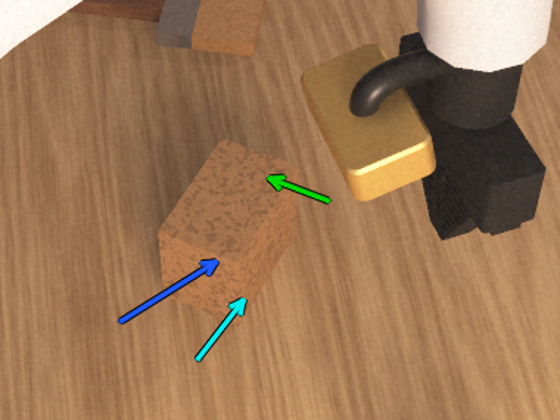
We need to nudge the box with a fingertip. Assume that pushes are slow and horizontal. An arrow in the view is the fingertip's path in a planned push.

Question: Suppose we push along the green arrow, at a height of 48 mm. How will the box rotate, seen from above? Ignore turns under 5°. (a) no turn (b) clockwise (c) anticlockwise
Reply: c
